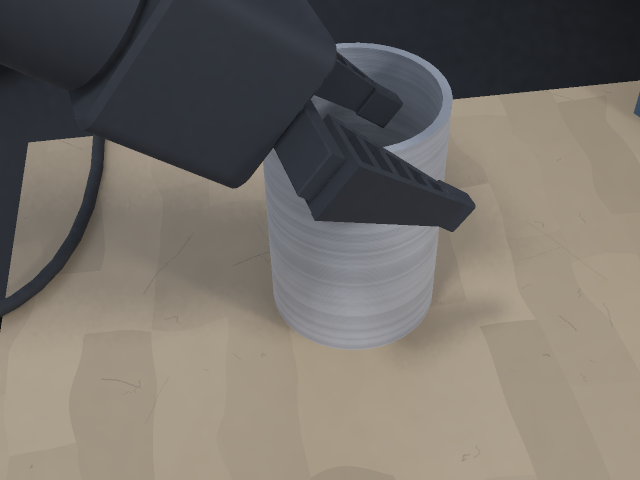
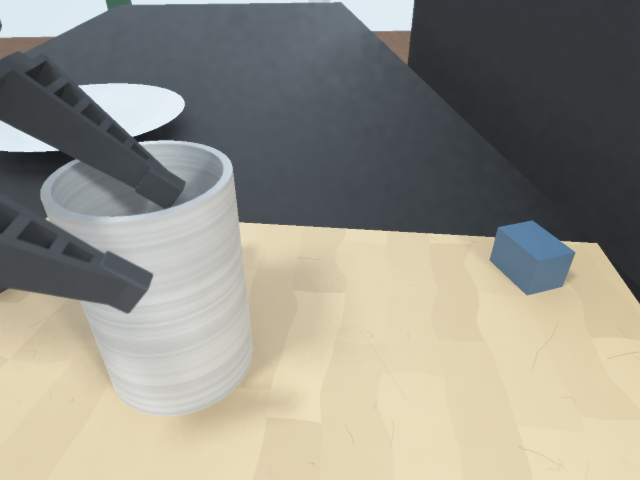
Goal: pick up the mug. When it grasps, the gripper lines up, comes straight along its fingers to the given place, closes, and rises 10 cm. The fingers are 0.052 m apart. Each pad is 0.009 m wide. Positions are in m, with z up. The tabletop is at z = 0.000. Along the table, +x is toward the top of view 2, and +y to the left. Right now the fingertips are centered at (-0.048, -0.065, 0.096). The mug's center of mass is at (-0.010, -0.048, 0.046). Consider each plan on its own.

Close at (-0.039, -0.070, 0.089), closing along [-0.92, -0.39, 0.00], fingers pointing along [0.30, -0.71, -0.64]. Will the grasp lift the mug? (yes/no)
yes

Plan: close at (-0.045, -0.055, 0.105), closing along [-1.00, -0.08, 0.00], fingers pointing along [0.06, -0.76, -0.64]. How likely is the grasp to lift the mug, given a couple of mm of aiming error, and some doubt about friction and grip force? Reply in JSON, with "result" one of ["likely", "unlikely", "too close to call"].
{"result": "too close to call"}

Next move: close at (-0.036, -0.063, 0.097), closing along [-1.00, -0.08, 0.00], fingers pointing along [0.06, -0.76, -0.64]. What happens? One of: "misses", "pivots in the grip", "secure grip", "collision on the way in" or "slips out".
secure grip

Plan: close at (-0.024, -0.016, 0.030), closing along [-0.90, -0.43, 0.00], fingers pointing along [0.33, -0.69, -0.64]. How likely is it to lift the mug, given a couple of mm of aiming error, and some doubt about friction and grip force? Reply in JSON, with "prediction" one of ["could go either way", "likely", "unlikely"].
{"prediction": "unlikely"}

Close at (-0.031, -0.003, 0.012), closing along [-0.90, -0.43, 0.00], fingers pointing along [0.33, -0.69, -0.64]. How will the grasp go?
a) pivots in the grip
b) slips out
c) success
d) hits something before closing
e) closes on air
e

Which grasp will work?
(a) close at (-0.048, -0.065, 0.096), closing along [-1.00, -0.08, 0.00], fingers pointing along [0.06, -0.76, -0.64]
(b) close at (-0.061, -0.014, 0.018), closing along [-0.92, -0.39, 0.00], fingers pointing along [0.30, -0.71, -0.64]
(a)
